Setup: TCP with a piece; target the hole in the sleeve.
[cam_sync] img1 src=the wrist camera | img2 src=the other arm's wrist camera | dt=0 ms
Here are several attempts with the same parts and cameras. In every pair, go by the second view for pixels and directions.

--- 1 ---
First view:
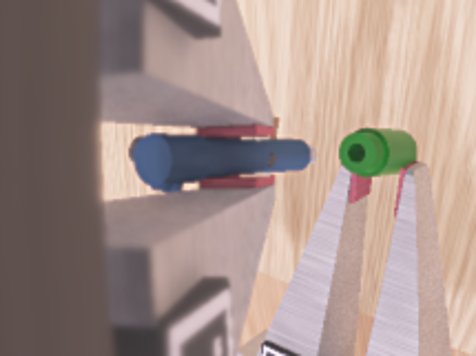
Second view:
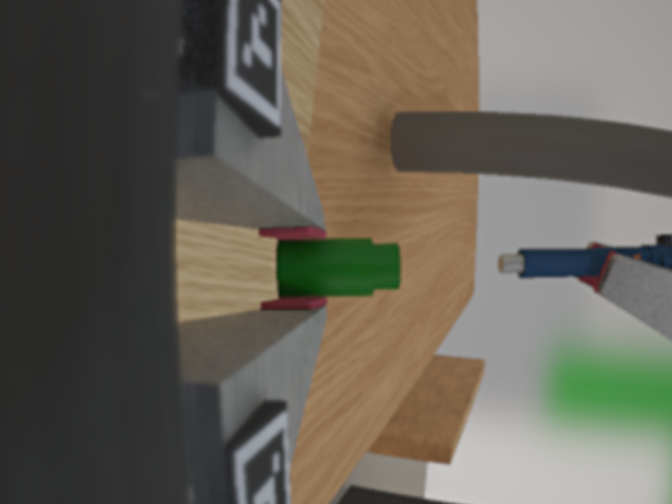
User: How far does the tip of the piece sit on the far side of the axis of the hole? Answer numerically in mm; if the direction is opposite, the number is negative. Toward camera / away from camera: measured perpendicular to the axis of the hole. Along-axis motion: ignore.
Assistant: 0.0
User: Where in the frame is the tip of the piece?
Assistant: (500, 264)
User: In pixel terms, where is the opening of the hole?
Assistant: (398, 266)

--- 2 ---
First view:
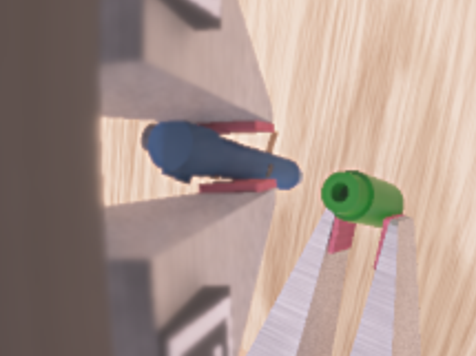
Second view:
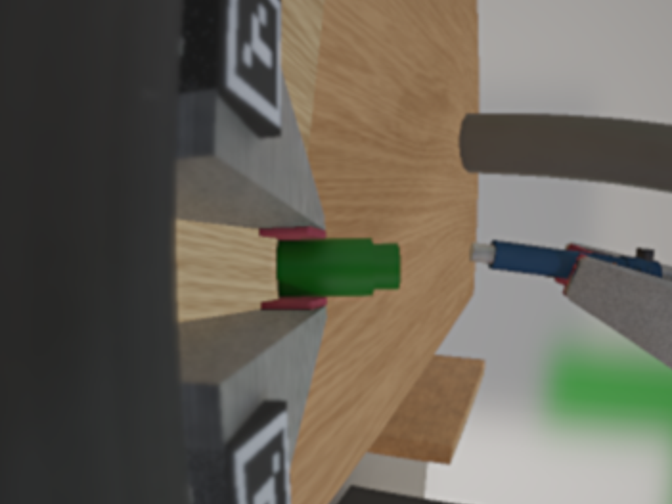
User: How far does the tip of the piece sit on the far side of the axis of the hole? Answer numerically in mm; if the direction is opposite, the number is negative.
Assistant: 0.5
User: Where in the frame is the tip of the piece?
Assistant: (471, 251)
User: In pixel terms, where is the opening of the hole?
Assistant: (398, 266)

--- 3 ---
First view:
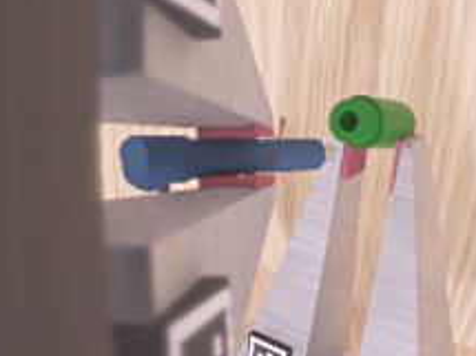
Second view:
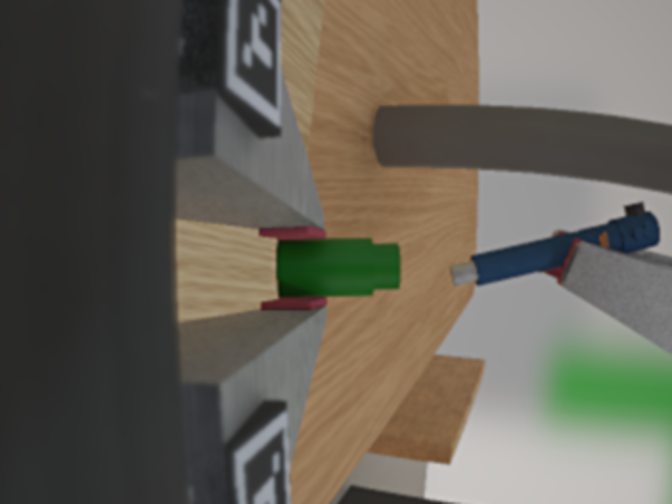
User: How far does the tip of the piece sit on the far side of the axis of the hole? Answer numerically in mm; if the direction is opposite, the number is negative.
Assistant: -7.9
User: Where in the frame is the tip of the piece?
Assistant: (452, 276)
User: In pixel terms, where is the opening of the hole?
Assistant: (398, 266)

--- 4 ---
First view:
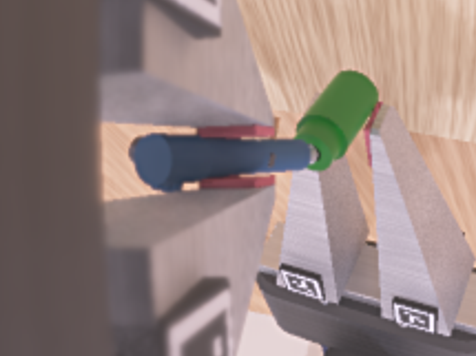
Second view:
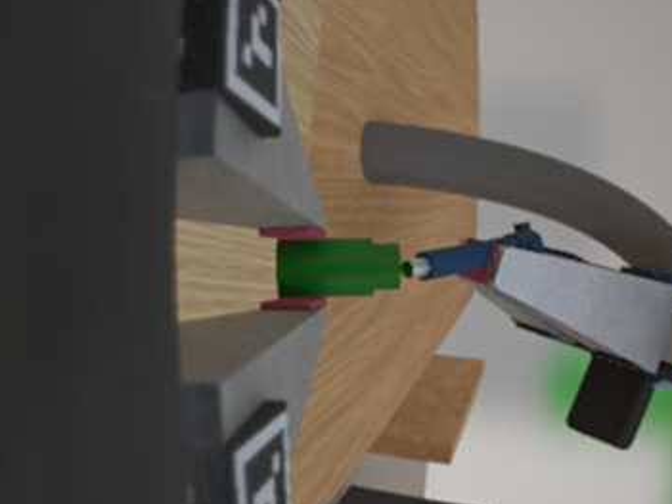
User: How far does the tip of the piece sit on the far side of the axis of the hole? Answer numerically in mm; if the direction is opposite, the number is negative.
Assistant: 1.7
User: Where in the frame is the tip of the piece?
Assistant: (407, 269)
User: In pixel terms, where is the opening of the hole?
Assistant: (398, 266)

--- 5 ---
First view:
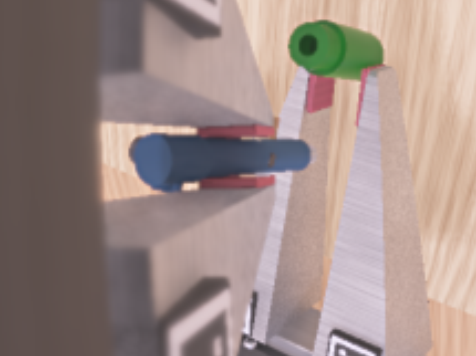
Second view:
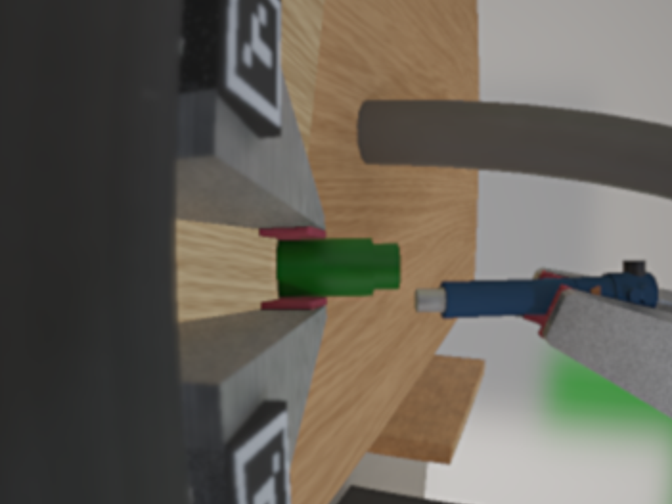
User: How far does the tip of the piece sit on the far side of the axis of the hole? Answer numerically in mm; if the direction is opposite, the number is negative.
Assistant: -26.6
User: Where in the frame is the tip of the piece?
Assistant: (416, 300)
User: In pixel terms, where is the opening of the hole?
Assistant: (398, 266)
